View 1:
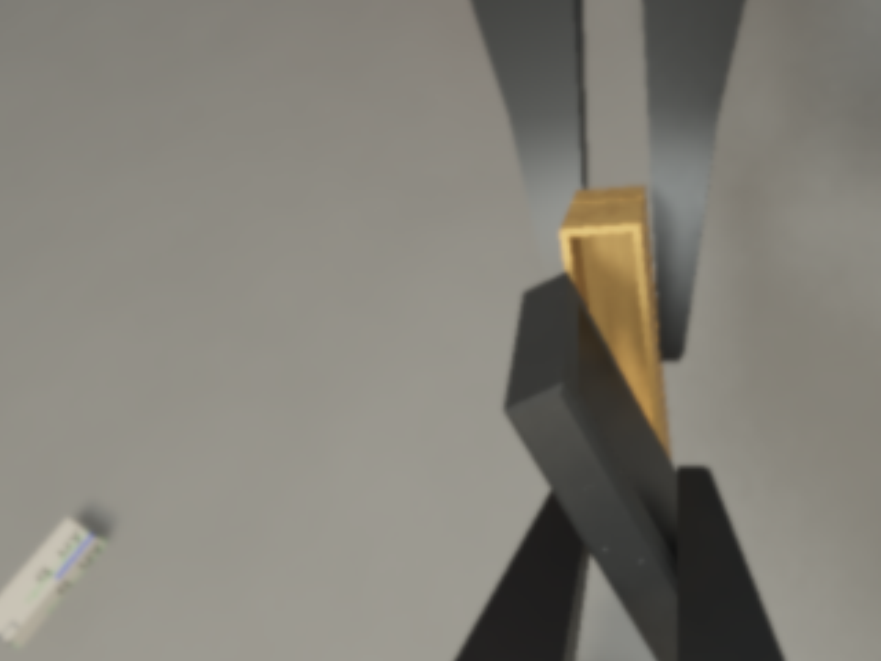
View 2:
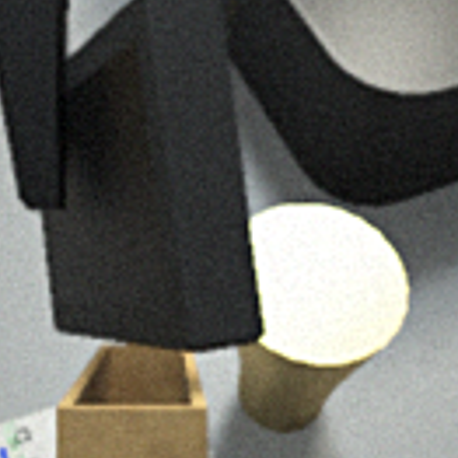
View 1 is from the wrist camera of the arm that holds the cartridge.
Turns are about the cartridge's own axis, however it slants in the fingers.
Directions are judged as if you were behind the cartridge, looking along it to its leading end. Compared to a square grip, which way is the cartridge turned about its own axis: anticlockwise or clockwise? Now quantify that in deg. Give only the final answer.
anticlockwise, 25°
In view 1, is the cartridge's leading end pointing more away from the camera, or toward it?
away
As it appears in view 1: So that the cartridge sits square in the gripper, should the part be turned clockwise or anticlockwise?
clockwise
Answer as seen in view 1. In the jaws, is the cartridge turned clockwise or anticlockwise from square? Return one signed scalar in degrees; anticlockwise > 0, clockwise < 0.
25
